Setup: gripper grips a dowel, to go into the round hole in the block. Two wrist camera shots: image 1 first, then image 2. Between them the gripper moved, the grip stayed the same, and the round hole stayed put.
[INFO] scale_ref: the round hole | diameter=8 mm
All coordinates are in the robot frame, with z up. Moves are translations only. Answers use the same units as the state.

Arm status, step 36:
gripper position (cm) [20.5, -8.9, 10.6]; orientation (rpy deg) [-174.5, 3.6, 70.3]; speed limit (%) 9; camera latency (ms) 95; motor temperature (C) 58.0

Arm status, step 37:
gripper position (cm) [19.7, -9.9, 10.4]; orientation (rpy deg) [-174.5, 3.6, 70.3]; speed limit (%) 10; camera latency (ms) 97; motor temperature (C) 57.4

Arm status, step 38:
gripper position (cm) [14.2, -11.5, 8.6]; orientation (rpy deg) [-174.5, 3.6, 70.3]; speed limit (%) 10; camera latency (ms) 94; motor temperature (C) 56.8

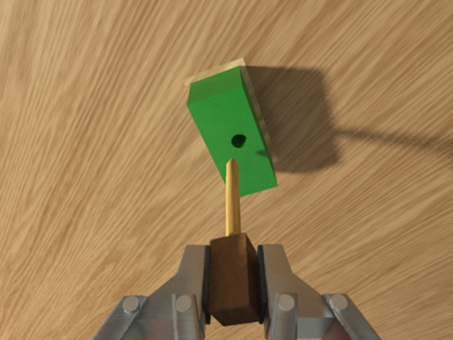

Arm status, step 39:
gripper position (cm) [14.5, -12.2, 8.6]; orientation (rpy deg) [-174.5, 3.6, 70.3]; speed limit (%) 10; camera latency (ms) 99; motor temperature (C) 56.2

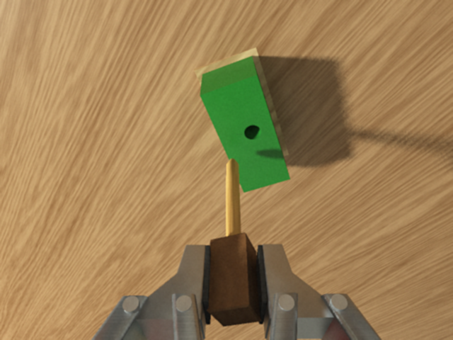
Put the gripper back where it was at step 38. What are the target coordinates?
[14.2, -11.5, 8.6]
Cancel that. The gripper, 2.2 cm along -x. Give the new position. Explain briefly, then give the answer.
Now at [14.5, -12.2, 8.6]
Move by [-2.2, 0.0, 0.0]
x: 14.5 - 2.2 = 12.3
y: -12.2 + 0.0 = -12.2
z: 8.6 + 0.0 = 8.6
So: [12.3, -12.2, 8.6]
